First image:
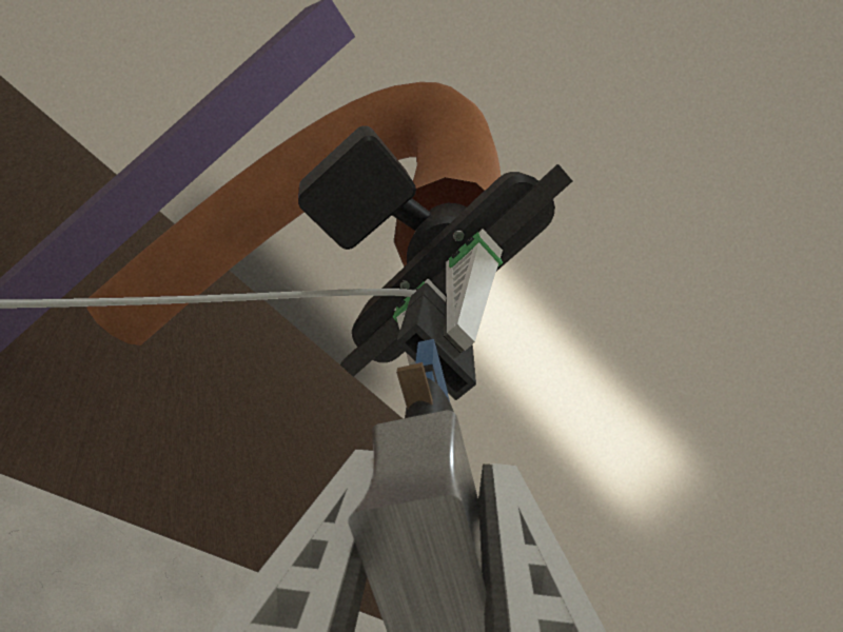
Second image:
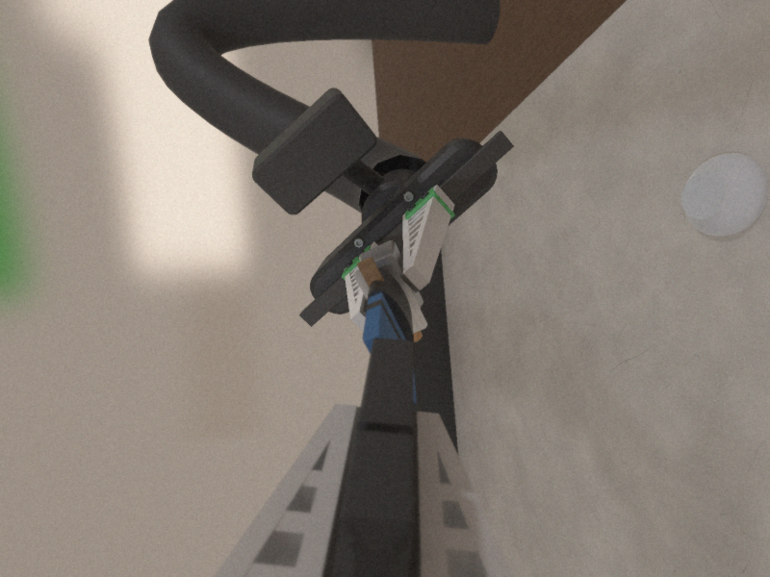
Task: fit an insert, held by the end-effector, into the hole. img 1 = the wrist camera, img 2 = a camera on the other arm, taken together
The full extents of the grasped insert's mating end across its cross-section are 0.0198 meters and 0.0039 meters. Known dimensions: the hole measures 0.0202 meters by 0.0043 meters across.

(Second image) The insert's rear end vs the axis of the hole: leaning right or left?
Left
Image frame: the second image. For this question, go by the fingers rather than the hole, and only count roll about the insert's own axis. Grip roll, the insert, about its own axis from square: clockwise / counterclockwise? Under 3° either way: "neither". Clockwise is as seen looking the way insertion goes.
Counterclockwise
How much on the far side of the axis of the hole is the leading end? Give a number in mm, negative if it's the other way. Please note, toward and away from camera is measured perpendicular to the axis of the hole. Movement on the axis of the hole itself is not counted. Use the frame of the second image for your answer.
0.0
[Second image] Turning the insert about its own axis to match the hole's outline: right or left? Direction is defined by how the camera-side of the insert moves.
Right
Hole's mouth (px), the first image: (436, 363)
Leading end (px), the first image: (435, 374)
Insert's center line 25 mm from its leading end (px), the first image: (433, 426)
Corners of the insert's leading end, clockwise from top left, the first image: (419, 342), (433, 339), (450, 405), (437, 408)
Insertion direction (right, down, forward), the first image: [0.07, -0.33, 0.94]
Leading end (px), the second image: (390, 373)
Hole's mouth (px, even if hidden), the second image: (388, 391)
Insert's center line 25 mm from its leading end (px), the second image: (390, 325)
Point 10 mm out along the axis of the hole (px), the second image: (390, 366)
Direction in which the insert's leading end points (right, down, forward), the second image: [-0.02, 0.34, -0.94]
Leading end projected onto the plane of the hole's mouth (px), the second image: (388, 390)
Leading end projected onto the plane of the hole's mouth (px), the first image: (436, 363)
